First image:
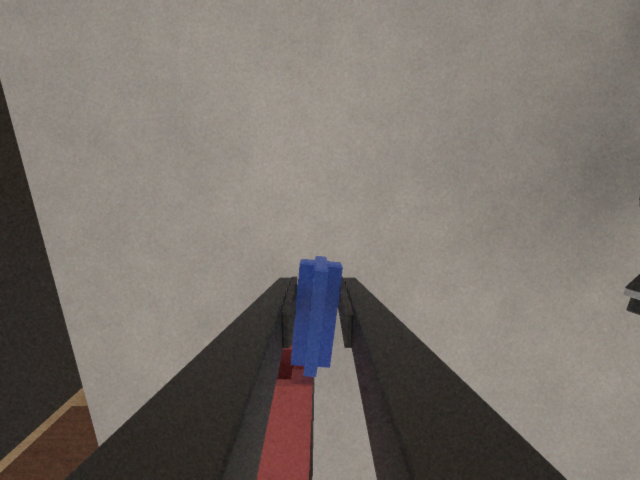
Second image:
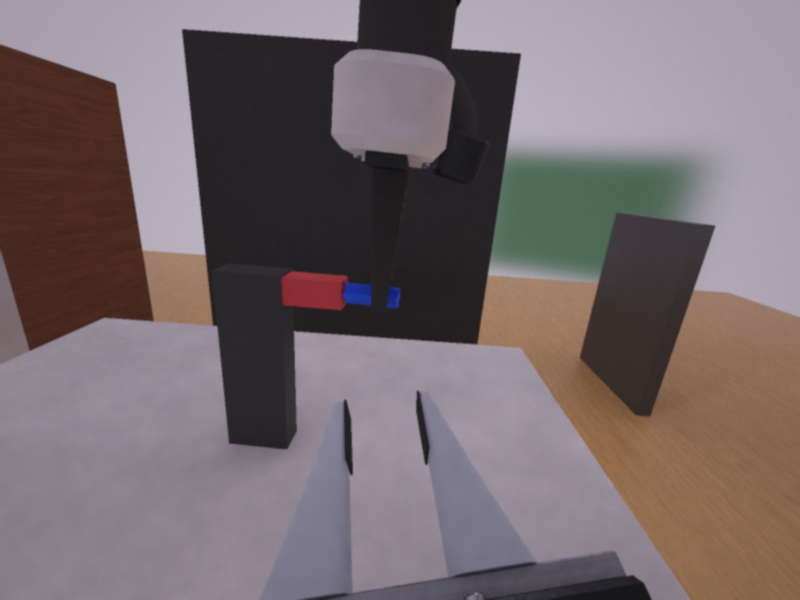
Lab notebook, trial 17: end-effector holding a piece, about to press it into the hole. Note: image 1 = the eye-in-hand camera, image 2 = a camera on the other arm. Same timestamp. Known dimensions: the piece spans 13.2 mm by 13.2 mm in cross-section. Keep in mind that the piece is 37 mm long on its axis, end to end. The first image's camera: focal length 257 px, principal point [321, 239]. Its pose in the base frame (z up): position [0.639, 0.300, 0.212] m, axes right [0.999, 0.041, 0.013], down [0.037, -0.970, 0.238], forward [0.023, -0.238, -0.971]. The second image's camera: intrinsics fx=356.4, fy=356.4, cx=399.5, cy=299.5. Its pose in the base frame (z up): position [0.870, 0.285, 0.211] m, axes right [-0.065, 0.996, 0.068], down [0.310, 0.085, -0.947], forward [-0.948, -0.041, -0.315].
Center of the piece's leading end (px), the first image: [310, 363]
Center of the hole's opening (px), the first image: [285, 362]
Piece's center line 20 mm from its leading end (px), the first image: [316, 311]
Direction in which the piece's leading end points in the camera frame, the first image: [-0.10, 0.97, 0.23]
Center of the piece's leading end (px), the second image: [345, 292]
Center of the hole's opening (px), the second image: [344, 292]
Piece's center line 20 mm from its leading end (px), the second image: [374, 295]
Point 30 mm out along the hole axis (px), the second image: [386, 296]
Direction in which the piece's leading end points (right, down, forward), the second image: [-0.99, -0.11, 0.10]
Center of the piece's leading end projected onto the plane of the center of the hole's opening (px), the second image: [342, 292]
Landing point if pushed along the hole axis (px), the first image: [310, 369]
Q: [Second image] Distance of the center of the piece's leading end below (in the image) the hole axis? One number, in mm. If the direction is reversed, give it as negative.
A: 0
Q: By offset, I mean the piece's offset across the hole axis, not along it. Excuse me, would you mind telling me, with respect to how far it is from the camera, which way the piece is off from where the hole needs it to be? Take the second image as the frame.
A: Too near the camera
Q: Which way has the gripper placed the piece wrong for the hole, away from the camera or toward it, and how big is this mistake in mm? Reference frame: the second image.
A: Toward the camera, 10 mm.
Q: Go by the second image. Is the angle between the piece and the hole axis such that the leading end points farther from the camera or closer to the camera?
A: Farther
